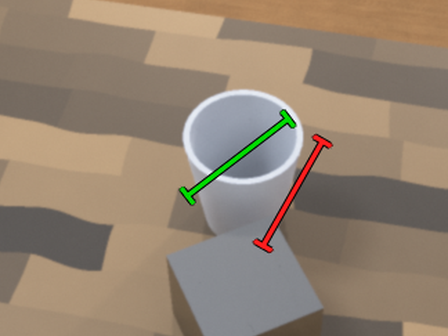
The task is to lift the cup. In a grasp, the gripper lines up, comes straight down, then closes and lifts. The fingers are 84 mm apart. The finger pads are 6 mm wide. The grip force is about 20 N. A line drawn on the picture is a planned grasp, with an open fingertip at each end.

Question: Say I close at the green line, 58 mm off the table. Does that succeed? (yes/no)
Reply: yes
